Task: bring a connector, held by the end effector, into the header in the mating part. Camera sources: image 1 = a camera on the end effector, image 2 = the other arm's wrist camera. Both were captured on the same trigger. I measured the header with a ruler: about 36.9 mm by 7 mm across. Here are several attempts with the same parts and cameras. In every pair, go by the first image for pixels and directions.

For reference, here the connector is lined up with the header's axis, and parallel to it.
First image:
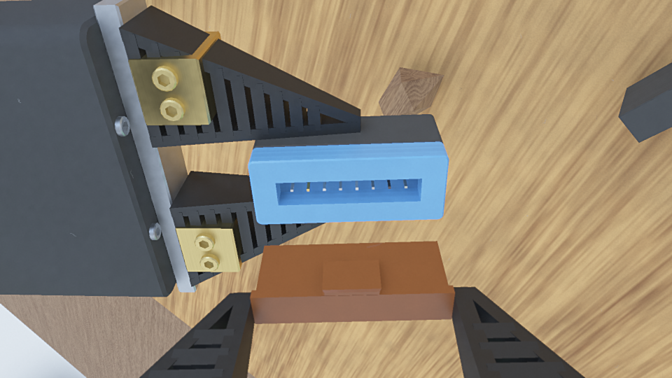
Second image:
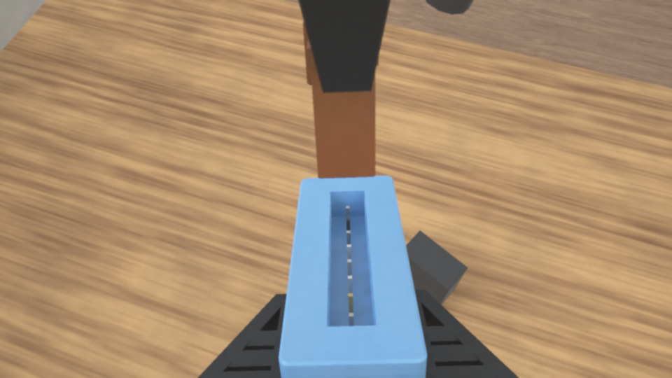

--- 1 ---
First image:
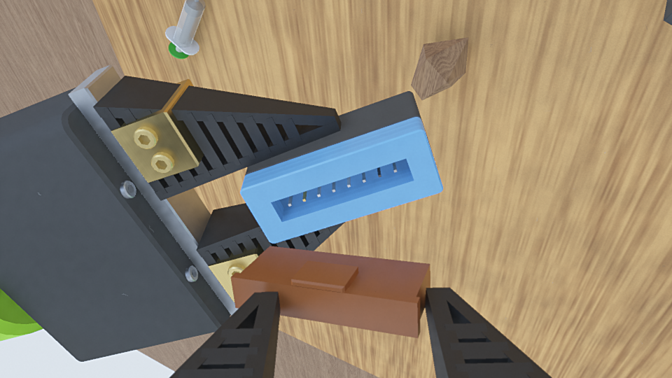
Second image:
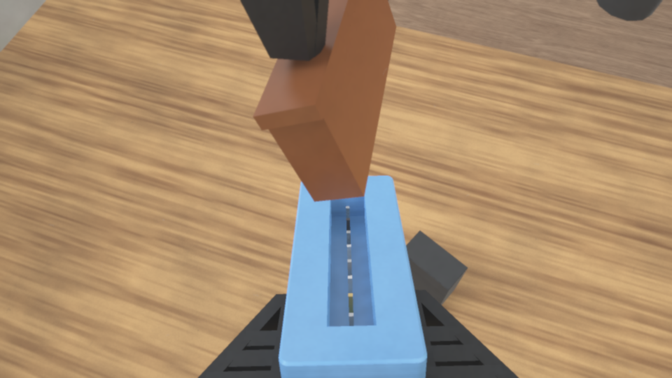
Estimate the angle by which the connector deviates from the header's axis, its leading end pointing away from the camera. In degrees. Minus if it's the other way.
14
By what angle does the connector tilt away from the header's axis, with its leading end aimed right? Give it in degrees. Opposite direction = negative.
21
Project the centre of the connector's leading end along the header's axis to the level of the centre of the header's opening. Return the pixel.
[345, 199]
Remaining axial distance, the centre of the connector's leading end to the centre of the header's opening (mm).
25.8 mm

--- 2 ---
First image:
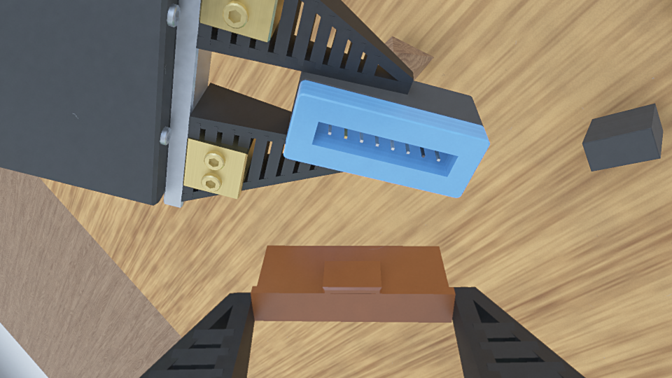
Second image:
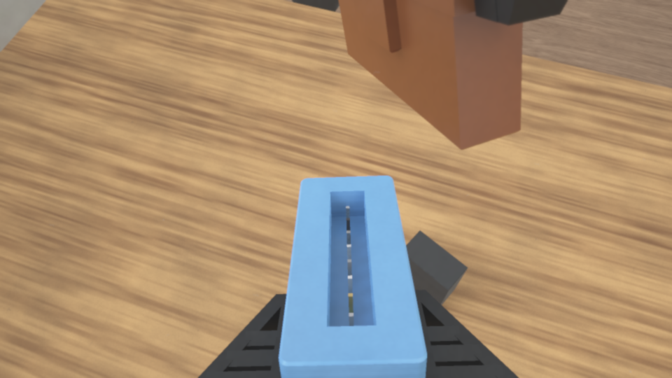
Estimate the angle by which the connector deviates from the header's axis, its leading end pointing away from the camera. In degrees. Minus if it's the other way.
9
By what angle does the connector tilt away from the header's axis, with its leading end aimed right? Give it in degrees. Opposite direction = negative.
0
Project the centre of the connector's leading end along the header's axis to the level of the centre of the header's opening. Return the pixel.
[352, 173]
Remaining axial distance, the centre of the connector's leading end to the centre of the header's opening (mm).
30.3 mm
